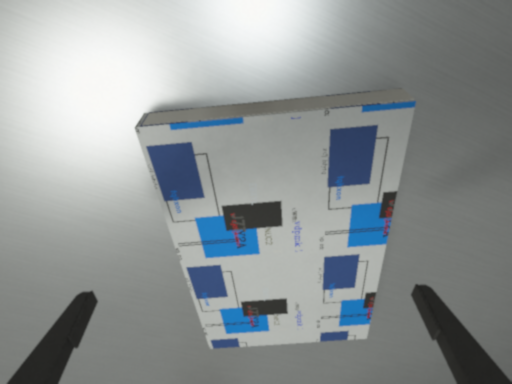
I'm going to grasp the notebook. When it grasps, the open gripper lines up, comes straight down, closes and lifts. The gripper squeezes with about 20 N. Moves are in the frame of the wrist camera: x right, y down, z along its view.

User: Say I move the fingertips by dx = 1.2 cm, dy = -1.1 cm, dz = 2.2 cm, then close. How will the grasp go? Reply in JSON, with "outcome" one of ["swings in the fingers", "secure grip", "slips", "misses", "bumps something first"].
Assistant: {"outcome": "misses"}

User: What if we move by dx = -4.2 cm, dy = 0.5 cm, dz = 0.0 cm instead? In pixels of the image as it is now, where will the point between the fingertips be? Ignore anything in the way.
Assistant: (118, 307)

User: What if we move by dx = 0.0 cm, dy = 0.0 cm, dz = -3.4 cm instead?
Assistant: (254, 344)
